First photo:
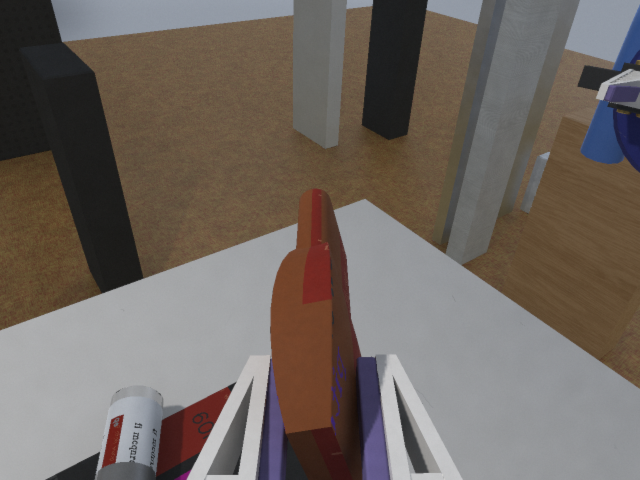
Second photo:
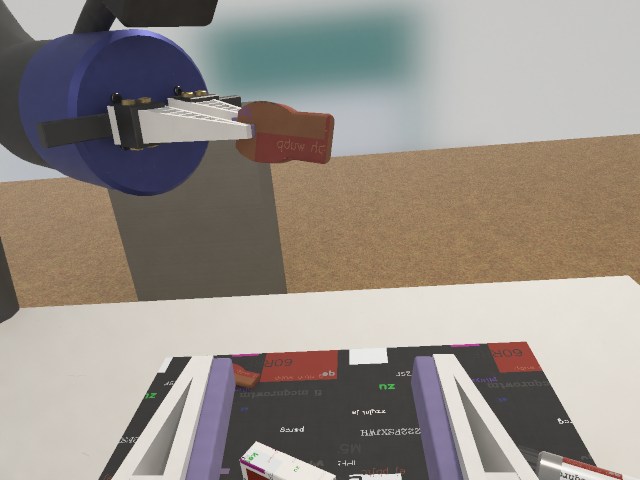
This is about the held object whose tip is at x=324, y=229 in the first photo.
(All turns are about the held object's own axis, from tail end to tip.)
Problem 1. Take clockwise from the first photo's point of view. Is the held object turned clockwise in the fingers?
no
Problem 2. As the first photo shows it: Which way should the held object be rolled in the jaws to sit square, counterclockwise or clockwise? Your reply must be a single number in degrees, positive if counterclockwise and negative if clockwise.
-14
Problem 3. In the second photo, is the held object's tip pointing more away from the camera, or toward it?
toward
